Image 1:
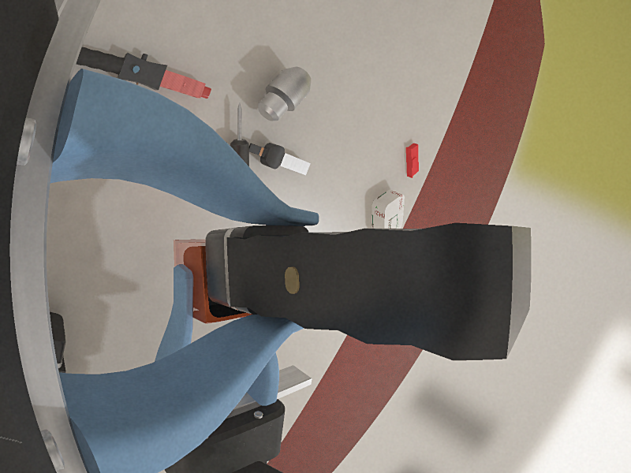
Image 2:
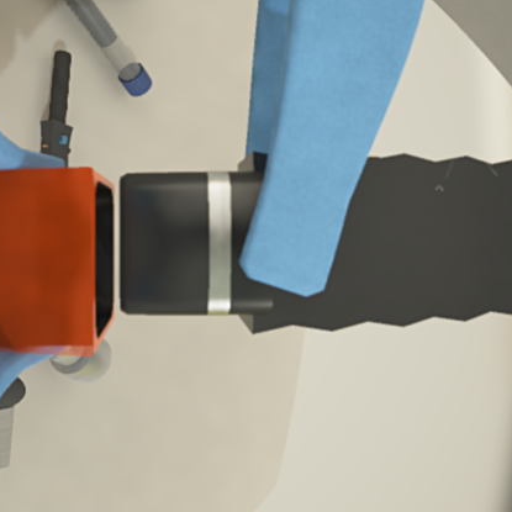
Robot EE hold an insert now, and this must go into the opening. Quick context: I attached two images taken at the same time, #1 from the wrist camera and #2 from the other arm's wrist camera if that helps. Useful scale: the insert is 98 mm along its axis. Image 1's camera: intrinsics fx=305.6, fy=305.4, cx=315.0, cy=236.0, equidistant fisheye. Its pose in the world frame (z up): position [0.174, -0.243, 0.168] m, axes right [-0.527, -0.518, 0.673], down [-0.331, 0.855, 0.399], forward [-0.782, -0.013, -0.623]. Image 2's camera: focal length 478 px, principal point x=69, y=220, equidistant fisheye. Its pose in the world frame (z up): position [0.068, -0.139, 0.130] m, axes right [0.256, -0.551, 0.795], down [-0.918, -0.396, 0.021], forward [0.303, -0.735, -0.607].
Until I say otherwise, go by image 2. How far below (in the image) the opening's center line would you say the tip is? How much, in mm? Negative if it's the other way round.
-2.9
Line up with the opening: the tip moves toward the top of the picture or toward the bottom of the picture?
down
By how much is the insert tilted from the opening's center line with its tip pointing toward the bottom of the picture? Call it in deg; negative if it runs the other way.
0
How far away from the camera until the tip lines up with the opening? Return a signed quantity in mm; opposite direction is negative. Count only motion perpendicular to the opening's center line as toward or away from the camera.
-6.4
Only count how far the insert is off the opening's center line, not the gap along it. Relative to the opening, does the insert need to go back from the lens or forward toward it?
Forward toward the lens, 6.4 mm.
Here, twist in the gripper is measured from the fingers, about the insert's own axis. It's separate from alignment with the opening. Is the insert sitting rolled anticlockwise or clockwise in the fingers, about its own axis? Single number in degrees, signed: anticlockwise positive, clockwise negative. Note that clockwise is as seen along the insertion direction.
2
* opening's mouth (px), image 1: x=238, y=279
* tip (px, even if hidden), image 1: x=236, y=264
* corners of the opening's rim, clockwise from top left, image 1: x=205, y=246, x=265, y=243, x=268, y=308, x=210, y=319
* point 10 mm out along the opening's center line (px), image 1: x=251, y=282
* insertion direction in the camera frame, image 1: [-0.71, 0.03, 0.71]
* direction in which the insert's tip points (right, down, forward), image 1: [-0.70, 0.03, 0.71]
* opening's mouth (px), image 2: x=106, y=256
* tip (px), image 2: x=125, y=242
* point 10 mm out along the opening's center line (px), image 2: x=157, y=256
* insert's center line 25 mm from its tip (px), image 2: x=245, y=241
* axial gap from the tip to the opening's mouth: 3.3 mm
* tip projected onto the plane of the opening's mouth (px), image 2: x=110, y=242
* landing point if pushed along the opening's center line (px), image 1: x=232, y=264
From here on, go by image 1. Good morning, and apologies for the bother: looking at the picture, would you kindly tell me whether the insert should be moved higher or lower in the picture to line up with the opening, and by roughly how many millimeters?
Lower, by 5.9 mm
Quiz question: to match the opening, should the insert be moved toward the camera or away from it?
Away from it
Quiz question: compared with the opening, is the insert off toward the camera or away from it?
Toward it
